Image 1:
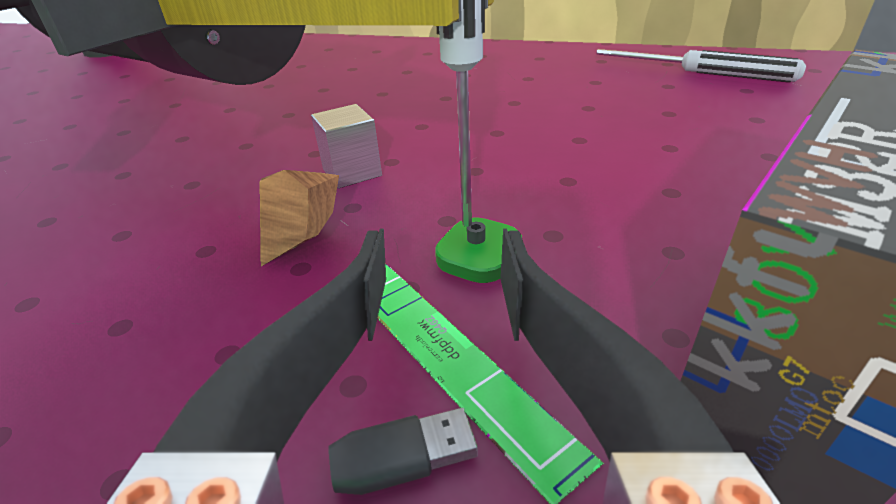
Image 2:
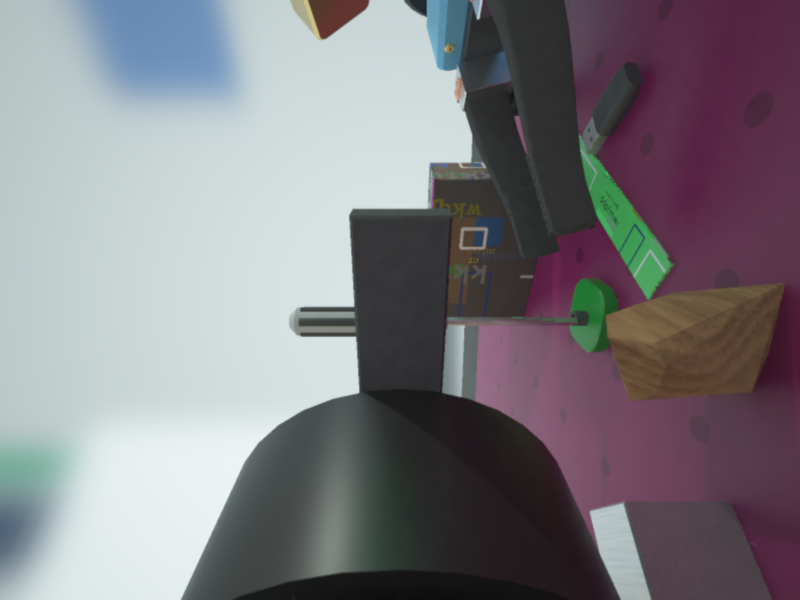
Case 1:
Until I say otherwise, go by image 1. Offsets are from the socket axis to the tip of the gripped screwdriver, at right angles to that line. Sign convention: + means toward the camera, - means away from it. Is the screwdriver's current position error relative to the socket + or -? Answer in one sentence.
The error is -.
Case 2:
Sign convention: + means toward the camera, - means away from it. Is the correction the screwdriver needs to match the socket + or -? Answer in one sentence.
The correction is +.
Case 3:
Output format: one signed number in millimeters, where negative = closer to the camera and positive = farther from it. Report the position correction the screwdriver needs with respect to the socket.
-1.5
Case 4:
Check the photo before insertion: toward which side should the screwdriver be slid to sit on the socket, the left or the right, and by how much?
The right, 3.2 mm
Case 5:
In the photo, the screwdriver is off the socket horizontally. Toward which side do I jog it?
The right side
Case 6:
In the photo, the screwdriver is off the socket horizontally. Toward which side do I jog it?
The right side
